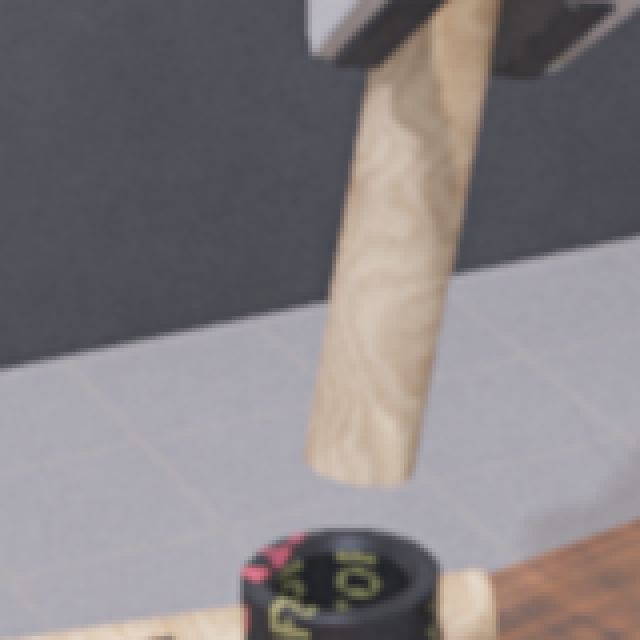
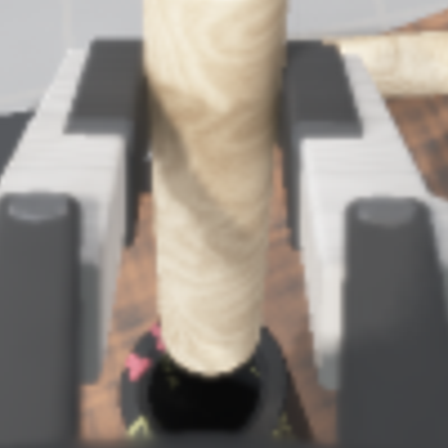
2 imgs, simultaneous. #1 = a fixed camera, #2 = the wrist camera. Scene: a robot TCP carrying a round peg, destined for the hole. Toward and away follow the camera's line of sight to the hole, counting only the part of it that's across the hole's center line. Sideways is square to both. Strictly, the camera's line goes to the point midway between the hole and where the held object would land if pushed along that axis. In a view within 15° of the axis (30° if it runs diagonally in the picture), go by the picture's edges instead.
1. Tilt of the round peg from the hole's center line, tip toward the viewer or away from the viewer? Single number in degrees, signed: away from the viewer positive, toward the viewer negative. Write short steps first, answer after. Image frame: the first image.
If it were straight, the round peg would be seen about 64° from end-on
It's seen about 67° from end-on
Its rear end leans 67 - 64 = 3° away from the viewer, so its tip points toward the viewer
Answer: -3
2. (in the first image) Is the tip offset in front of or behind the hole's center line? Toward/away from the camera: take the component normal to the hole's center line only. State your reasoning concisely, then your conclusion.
The first image: tip at (359, 462), hole at (340, 571)
The second image: tip at (210, 324), hole at (202, 384)
Let g be the gap along the axis, d the offset away from the first image's camera, and s the offset to the right in the first image
s ≈ 2.9 mm
In the first image it looks 14.4 mm out along the axis: 0.89 g + 0.46 d = 14.4
In the second image it looks 5.1 mm across the axis (right is positive): 0.68 d + 0.74 s = 5.1
Solving: g = 13.9 mm, d = 4.3 mm
Answer: Behind
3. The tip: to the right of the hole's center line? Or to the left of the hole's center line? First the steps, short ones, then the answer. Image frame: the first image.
Tip at (359, 462), hole at (340, 571)
Gap along the axis ≈ 13.9 mm
Pushed straight in, it lands at (361, 555)
Its miss has a component of 21.5 px to the right
Scale that way ≈ 7.48 px/mm
Offset = 21.5 / 7.48 = 2.9 mm
Answer: Right
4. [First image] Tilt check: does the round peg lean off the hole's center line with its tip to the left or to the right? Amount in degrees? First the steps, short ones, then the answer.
Tip at (359, 462)
50 mm back along its center line: (422, 111)
If it were straight, that would be at (348, 112)
The difference has a component of 73.6 px to the right
At about 7.77 px/mm, that's 73.6 / 7.77 = 9.5 mm
Its rear end leans asin(9.5 / 50) = 11° that way, so its tip points to the left
Answer: Left, 11 degrees
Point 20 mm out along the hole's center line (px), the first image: (336, 436)
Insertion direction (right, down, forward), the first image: [0.00, 0.93, 0.37]
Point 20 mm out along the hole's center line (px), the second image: (175, 331)
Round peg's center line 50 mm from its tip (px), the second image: (213, 154)
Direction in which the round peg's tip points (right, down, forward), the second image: [-0.01, 0.62, 0.78]
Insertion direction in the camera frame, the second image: [0.18, 0.62, 0.76]
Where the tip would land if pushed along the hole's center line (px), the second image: (227, 361)
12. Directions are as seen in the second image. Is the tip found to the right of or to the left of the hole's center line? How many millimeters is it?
Right, 5.0 mm
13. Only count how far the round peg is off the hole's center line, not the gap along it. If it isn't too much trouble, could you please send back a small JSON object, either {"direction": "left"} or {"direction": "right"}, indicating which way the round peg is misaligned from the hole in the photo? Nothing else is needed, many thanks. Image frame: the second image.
{"direction": "right"}
